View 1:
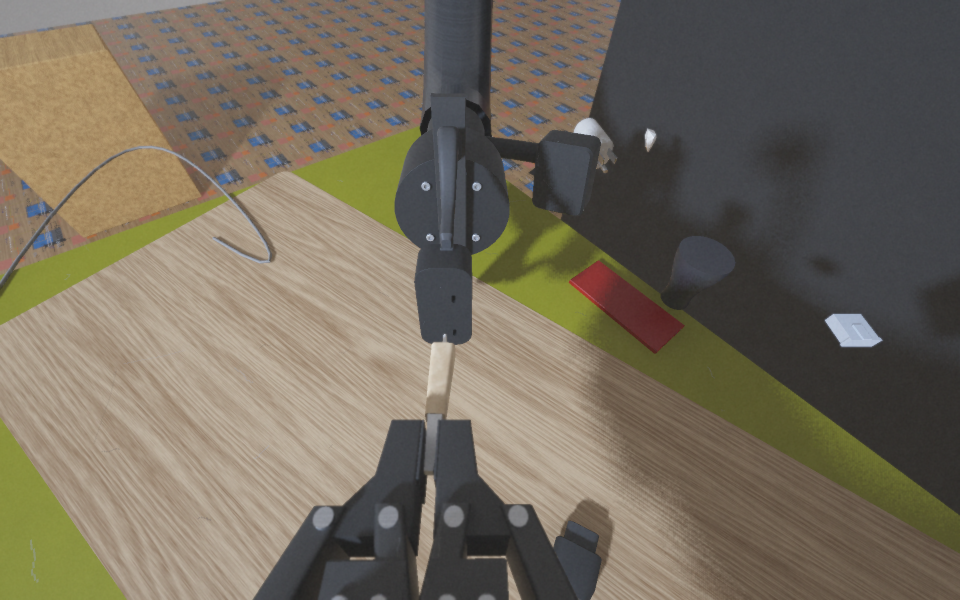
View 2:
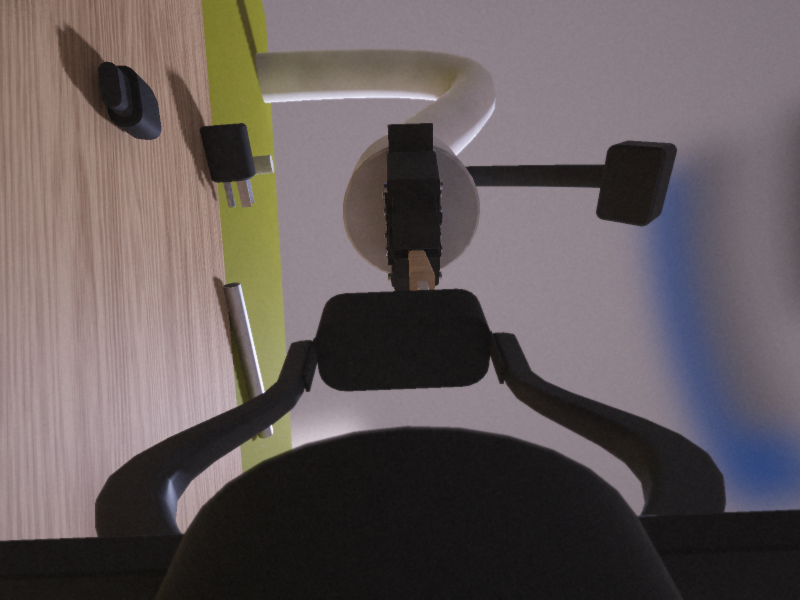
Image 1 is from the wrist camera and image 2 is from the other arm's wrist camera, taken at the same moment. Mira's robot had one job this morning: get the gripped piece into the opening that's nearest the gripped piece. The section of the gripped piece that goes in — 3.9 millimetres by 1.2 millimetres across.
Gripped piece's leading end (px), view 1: [445, 336]
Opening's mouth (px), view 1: [453, 299]
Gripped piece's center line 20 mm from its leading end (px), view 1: [439, 382]
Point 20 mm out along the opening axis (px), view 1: [452, 336]
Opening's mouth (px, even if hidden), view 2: [424, 313]
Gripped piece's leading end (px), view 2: [423, 289]
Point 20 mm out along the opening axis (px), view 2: [420, 284]
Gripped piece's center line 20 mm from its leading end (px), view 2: [419, 269]
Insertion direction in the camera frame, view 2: [0.02, 0.47, -0.88]
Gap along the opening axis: 21 mm
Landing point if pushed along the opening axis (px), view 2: [428, 320]
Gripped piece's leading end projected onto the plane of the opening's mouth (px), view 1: [447, 297]
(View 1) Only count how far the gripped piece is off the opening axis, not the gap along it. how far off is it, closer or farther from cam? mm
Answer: closer, 1 mm
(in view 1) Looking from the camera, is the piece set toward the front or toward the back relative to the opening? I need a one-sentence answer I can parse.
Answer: It is set toward the front.
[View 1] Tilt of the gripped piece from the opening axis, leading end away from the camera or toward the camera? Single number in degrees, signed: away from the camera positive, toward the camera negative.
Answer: -1
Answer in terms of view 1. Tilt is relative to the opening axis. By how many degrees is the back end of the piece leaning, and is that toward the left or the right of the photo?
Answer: 3°, toward the left.
